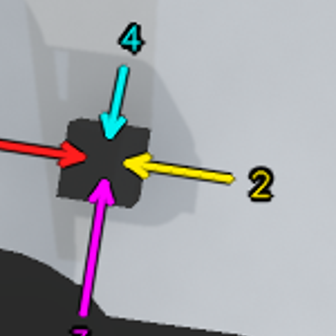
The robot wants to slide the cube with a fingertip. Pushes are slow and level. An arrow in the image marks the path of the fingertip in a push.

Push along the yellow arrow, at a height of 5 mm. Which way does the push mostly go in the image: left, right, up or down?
left

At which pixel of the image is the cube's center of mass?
(105, 161)

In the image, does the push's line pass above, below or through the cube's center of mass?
Through it

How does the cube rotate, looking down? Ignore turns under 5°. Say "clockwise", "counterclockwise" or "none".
none
